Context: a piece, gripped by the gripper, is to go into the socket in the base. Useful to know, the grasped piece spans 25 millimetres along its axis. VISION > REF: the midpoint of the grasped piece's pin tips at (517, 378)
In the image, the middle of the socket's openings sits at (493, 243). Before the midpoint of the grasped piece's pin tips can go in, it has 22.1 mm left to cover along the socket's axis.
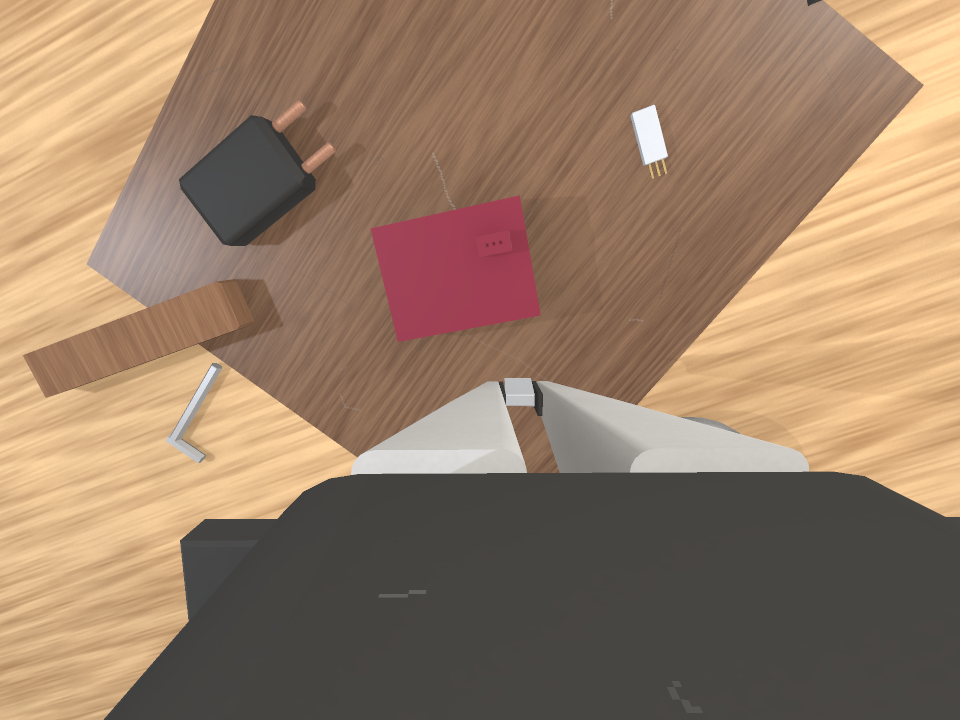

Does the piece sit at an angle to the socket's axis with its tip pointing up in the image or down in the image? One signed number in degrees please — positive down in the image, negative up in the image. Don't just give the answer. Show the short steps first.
Tip at (517, 378)
20 mm back along its center line: (519, 395)
If it were straight, that would be at (516, 396)
The difference has a component of 1.3 px up in the image
At about 3.14 px/mm, that's 1.3 / 3.14 = 0.4 mm
Its tail end leans asin(0.4 / 20) = 1° that way, so its tip points down in the image
=> 1

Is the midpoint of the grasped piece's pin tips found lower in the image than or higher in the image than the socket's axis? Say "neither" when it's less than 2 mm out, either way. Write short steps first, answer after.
Tip at (517, 378), socket at (493, 243)
Gap along the axis ≈ 22.1 mm
Pushed straight in, it lands at (517, 362)
Its miss has a component of 118.6 px down in the image
Scale that way ≈ 2.65 px/mm
Offset = 118.6 / 2.65 = 44.8 mm
=> lower

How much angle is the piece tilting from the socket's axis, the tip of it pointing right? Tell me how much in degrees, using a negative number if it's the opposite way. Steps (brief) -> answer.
Tip at (517, 378)
20 mm back along its center line: (519, 395)
If it were straight, that would be at (516, 396)
The difference has a component of 3.0 px right
At about 3.31 px/mm, that's 3.0 / 3.31 = 0.9 mm
Its tail end leans asin(0.9 / 20) = 3° that way, so its tip points left
=> -3

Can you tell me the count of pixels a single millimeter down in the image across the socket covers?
2.8
